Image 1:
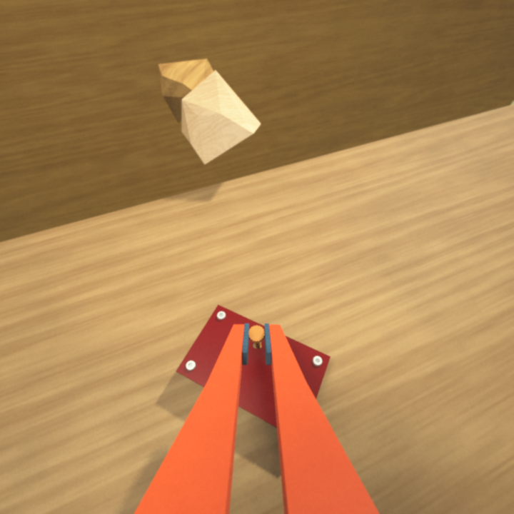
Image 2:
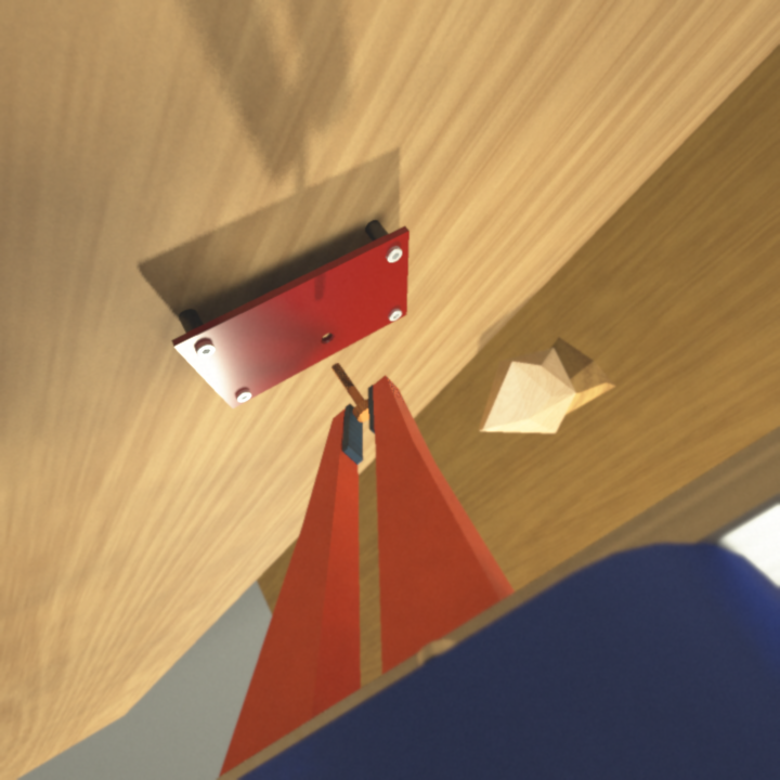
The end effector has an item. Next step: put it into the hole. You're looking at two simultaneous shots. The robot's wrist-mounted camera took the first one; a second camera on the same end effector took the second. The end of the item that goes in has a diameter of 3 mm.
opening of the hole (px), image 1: (256, 344)
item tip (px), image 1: (258, 346)
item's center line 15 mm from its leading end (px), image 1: (257, 336)
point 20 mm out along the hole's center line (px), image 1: (256, 329)
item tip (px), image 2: (335, 366)
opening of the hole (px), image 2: (327, 338)
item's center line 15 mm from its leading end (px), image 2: (360, 402)
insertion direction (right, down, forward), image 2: [-0.52, -0.77, 0.36]
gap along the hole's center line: 12.4 mm
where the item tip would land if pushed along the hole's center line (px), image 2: (316, 336)
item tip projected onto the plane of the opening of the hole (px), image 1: (258, 354)
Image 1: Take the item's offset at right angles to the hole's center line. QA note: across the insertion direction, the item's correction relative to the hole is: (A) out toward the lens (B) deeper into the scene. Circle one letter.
B
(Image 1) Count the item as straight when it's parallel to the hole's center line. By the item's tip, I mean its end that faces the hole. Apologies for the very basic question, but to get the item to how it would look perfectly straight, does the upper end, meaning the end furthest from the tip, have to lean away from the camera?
Yes
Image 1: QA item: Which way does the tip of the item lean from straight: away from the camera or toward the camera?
The tip leans 3° away from the camera.
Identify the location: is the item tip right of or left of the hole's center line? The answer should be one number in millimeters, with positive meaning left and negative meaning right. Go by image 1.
-1.1
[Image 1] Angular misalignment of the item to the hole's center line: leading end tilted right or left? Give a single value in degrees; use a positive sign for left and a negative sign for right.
-3
